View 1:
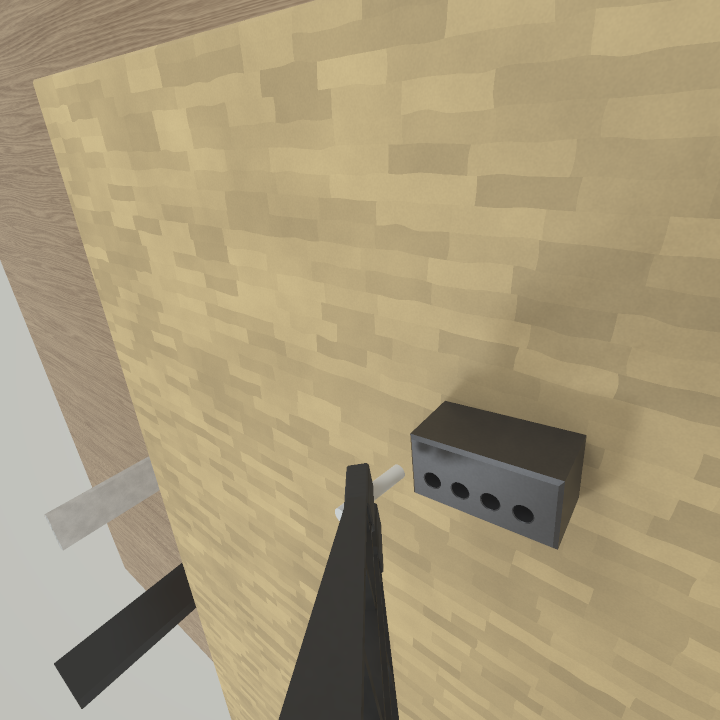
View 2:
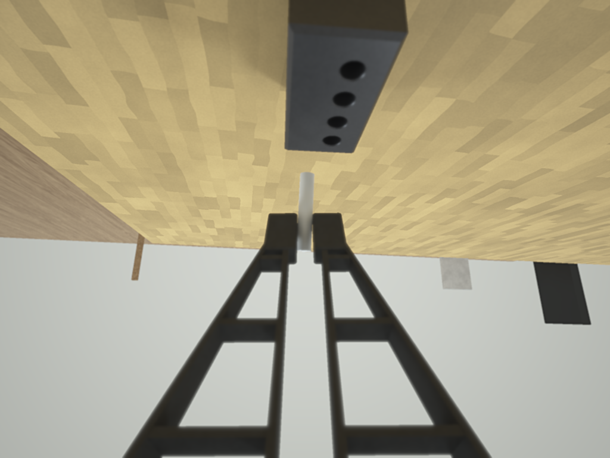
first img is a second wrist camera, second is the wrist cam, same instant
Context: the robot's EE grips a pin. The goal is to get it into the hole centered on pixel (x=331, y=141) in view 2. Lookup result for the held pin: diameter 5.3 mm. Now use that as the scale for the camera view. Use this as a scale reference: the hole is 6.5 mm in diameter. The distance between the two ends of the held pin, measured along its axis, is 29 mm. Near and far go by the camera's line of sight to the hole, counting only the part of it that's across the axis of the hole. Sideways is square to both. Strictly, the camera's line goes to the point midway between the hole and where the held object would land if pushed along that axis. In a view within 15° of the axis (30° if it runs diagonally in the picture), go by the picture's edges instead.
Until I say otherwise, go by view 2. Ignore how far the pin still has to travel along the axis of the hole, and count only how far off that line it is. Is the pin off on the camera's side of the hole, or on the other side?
the other side
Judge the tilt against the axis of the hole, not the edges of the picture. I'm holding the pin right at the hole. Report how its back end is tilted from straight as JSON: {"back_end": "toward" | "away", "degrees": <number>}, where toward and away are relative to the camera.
{"back_end": "away", "degrees": 7}
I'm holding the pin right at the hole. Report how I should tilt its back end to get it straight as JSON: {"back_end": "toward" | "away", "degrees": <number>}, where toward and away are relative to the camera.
{"back_end": "toward", "degrees": 7}
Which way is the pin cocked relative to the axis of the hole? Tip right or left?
Right
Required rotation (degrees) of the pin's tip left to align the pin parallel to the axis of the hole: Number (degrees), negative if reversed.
2
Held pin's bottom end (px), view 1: (399, 471)
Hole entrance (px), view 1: (432, 480)
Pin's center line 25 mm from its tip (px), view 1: (348, 509)
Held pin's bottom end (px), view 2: (307, 174)
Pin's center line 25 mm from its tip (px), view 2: (304, 241)
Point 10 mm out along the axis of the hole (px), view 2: (332, 166)
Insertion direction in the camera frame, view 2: [0.01, -0.96, 0.27]
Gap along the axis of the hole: 9.9 mm
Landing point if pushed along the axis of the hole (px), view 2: (307, 150)
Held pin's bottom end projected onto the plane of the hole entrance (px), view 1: (413, 456)
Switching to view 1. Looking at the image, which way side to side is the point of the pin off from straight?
Right
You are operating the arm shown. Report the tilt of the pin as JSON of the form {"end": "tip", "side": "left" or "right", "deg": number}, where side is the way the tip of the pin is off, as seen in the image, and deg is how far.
{"end": "tip", "side": "right", "deg": 7}
